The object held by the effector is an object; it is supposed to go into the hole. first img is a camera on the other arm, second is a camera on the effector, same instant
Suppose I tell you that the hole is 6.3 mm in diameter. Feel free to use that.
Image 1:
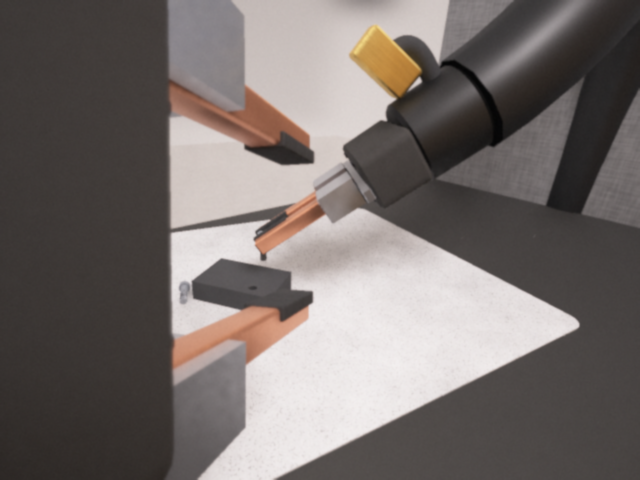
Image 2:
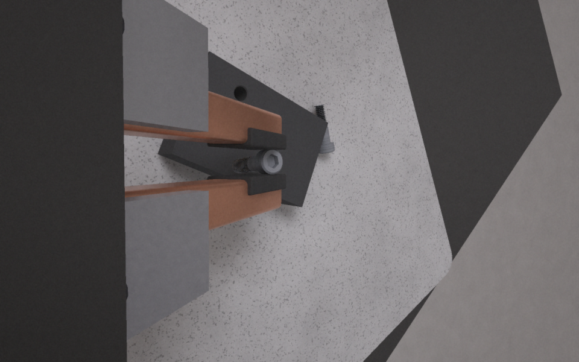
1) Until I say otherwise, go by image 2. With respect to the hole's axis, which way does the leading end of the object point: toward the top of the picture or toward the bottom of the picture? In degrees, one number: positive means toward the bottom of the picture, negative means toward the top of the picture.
5
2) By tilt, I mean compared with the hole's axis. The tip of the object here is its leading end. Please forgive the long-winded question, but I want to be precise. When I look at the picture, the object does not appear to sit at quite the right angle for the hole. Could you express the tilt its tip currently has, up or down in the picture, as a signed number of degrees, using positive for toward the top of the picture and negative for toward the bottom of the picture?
-5°
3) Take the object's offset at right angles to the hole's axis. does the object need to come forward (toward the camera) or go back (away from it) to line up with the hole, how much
back, 11.4 mm
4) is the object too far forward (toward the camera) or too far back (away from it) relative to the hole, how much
too far forward, 11.4 mm
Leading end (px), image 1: (263, 259)
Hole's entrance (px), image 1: (252, 287)
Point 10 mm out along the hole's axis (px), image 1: (252, 276)
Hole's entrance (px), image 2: (241, 93)
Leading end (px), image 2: (238, 166)
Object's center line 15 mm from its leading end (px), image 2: (257, 163)
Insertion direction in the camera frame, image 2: [-0.58, -0.04, 0.81]
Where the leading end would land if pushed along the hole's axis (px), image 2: (228, 165)
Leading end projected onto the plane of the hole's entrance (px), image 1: (263, 268)
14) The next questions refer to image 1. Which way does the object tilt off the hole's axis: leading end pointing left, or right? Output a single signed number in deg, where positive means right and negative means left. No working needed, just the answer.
0
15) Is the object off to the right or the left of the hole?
It's off to the right.
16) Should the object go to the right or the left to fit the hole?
It should go to the left.
